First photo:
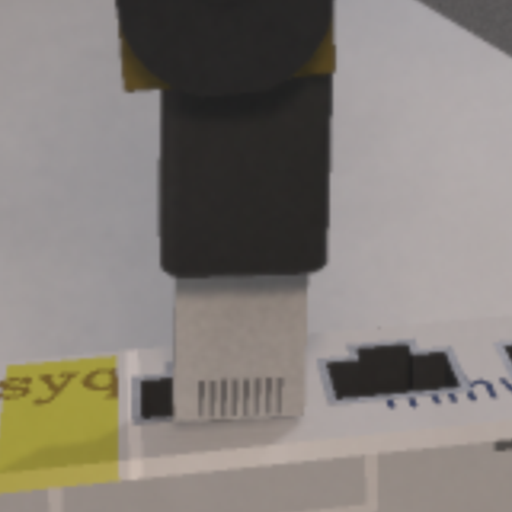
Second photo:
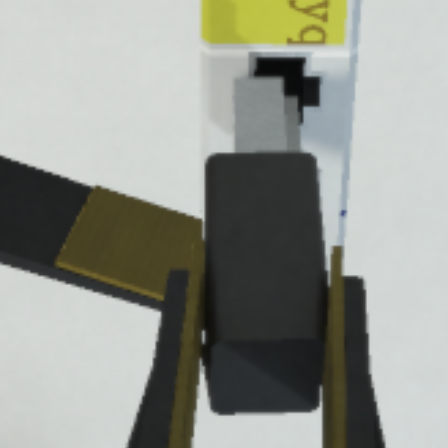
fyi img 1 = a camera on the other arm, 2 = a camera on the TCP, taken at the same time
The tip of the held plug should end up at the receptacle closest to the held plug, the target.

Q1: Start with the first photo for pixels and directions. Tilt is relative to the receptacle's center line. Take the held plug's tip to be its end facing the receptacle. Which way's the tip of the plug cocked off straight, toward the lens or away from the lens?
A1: Toward
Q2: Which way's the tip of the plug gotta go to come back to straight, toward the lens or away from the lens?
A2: Away
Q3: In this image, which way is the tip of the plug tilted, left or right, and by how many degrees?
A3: Left, 2 degrees
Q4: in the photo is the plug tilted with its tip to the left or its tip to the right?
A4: left
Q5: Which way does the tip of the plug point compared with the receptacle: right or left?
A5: Left
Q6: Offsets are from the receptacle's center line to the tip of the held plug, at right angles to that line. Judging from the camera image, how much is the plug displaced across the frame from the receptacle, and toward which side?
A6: 3 mm toward the right
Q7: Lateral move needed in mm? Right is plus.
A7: -3 mm
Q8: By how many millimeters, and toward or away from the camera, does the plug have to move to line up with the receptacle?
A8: 3 mm away from the camera.
